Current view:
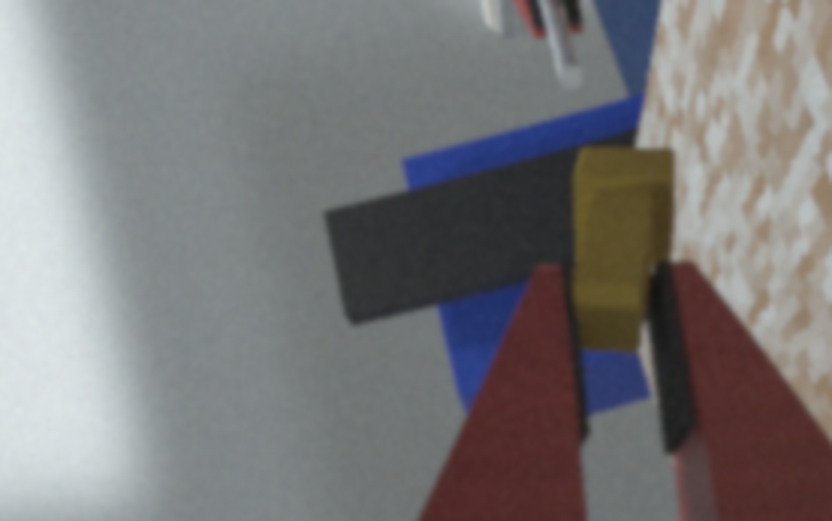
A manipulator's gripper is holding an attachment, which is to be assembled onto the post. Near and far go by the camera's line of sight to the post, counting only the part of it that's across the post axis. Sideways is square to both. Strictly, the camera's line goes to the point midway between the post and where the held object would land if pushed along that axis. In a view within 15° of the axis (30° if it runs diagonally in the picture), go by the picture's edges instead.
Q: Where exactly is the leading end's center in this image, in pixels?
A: [628, 192]

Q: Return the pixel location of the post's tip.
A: [571, 77]

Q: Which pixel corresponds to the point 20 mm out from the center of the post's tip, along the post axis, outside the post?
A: [589, 149]

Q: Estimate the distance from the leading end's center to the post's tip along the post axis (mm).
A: 32.8 mm

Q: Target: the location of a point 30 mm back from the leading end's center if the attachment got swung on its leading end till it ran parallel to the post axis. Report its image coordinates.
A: [668, 344]

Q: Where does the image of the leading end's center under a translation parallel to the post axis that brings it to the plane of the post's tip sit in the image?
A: [593, 67]

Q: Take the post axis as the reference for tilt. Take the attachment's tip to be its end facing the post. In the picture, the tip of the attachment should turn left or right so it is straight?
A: left

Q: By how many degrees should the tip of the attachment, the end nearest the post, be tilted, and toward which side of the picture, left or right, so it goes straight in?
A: 13° to the left

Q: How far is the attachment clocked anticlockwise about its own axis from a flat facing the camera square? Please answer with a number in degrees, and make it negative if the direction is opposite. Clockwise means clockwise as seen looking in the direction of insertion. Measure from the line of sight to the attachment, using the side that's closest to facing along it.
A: 8

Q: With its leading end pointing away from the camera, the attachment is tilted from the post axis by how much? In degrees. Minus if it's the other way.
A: 15

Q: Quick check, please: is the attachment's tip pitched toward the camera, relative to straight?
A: No

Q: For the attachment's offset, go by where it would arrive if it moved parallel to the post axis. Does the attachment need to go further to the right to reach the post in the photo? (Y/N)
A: N

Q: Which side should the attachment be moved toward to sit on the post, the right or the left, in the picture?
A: left

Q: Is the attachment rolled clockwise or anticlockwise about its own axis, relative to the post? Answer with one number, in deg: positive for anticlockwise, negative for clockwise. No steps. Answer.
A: 0

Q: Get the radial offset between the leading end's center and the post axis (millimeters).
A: 4.3 mm
